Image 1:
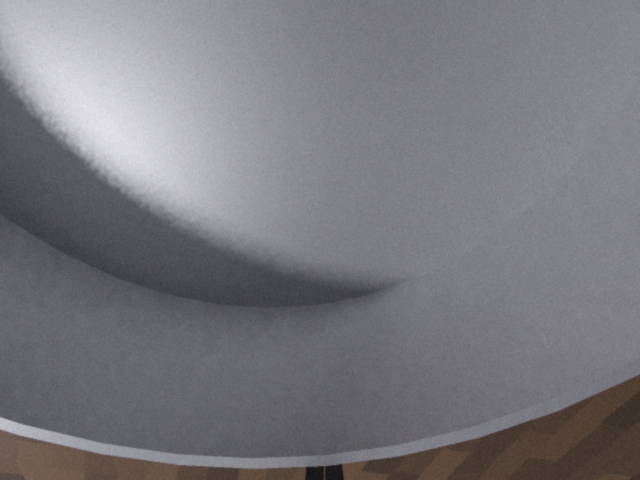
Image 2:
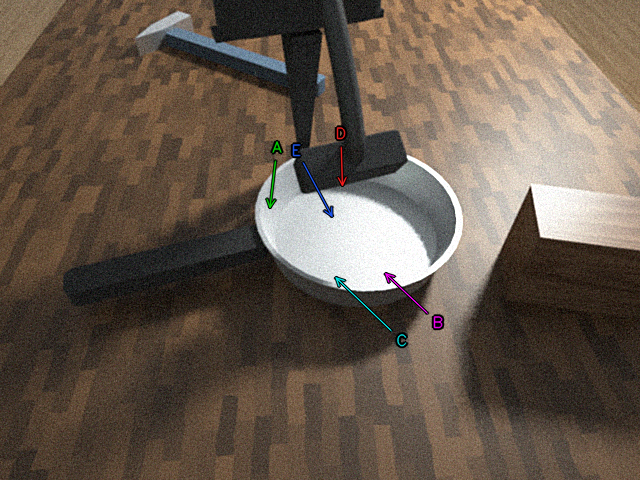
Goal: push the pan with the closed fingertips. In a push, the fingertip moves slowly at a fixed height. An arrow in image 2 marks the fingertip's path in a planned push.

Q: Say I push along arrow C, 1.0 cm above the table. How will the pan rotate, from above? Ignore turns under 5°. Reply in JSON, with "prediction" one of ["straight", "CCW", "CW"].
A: {"prediction": "CW"}
